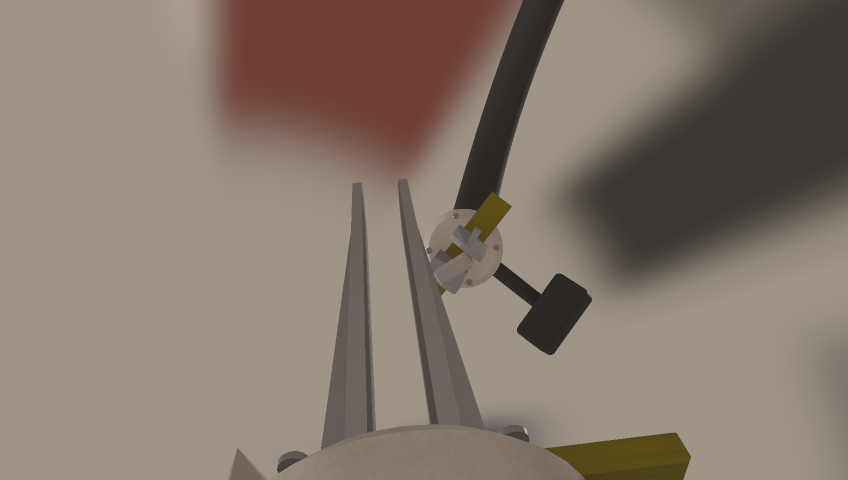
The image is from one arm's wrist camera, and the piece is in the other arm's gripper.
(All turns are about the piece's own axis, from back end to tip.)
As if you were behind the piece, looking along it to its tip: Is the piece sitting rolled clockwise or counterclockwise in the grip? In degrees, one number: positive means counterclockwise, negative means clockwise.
19

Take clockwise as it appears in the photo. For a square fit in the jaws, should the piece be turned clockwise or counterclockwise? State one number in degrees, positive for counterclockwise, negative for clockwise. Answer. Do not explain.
19

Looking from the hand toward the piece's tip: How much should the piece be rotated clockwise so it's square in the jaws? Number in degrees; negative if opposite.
19
